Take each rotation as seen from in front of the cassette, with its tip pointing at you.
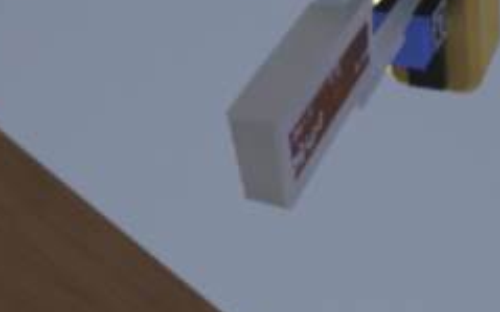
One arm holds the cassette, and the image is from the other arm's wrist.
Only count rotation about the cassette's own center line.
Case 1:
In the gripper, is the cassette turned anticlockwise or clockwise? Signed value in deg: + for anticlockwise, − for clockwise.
-6
